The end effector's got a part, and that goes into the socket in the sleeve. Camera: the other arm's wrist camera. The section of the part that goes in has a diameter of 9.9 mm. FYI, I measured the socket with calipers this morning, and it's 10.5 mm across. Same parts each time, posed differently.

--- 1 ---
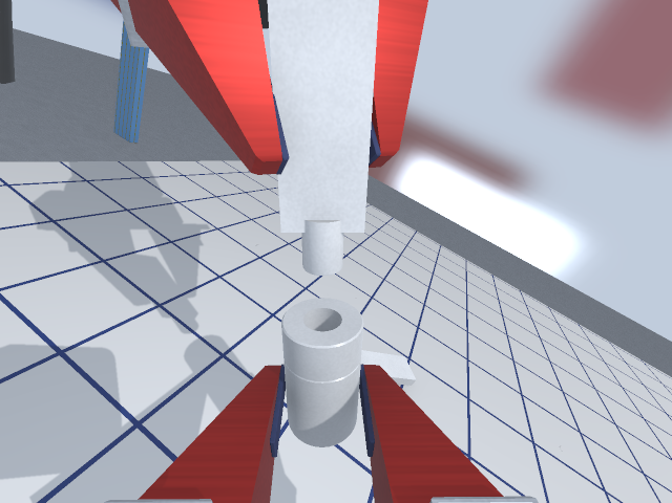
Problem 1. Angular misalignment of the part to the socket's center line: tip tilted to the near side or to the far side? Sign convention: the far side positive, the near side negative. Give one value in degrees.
0
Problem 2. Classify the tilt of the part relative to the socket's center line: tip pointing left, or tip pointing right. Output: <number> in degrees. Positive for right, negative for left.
0
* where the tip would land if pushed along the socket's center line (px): [322, 319]

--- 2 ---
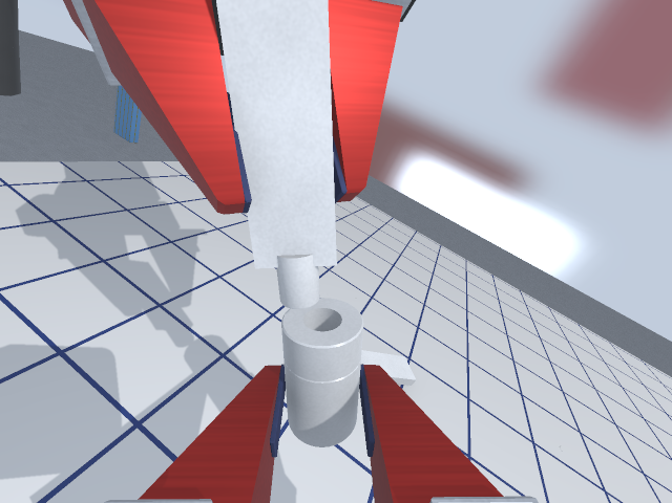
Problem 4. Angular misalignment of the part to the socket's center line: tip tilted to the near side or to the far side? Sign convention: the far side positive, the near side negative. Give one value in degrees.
-3
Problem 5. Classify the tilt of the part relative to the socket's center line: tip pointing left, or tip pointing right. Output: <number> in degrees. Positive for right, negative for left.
+3
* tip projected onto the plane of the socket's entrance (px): [301, 325]
